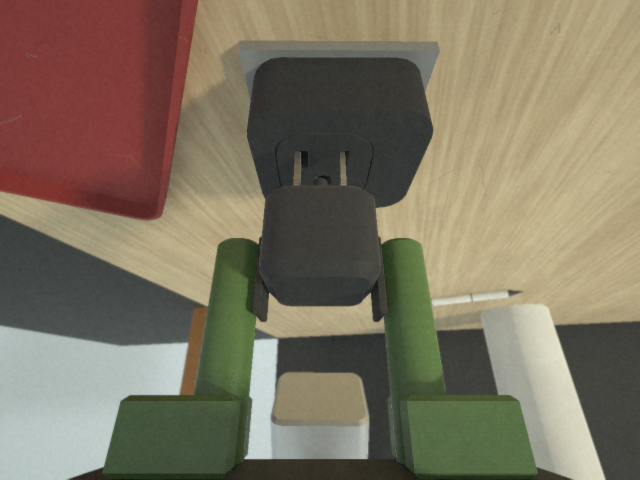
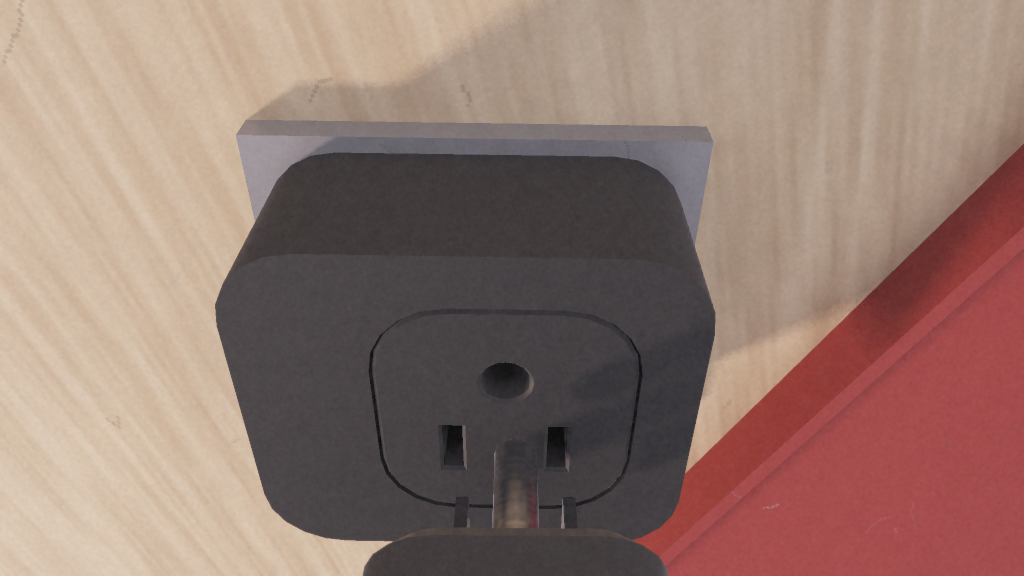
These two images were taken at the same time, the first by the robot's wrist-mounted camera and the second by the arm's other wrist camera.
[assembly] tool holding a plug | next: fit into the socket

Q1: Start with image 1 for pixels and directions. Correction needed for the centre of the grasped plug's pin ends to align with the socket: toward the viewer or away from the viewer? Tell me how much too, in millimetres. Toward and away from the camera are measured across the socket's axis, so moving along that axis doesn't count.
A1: Away, 6.1 mm
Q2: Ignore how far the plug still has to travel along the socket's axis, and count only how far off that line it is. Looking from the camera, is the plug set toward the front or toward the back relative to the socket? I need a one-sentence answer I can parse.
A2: It is set toward the front.
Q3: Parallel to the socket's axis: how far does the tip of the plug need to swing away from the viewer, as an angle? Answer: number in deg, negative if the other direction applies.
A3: 0
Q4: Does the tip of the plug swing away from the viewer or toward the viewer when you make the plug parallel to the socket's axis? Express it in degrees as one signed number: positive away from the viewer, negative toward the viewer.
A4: 0
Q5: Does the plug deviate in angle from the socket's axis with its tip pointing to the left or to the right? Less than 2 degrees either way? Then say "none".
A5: none
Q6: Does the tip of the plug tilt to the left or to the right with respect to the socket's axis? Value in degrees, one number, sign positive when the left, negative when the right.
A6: 0
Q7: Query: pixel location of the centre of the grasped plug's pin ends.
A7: (320, 169)
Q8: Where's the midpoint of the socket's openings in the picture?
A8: (323, 170)
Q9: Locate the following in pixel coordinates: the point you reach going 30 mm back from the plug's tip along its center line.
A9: (320, 259)
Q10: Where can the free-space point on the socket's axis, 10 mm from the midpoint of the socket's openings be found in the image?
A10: (324, 195)
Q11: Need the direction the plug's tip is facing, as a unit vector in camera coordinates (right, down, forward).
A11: [0.00, -0.90, 0.44]
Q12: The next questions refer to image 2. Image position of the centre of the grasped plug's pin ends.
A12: (515, 484)
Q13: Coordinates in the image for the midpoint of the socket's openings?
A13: (505, 419)
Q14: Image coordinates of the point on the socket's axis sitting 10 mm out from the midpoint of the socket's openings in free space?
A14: (503, 488)
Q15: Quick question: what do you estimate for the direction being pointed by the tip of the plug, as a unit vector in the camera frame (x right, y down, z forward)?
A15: [0.01, -0.60, 0.80]
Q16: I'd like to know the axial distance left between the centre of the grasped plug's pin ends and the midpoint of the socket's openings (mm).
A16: 4.5 mm
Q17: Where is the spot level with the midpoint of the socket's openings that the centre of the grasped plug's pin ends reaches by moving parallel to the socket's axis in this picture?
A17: (516, 454)
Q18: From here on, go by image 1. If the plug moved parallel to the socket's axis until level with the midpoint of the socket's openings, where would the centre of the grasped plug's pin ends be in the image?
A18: (319, 158)
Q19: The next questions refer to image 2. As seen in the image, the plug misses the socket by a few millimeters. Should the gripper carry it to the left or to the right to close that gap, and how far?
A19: To the left, 1.4 mm
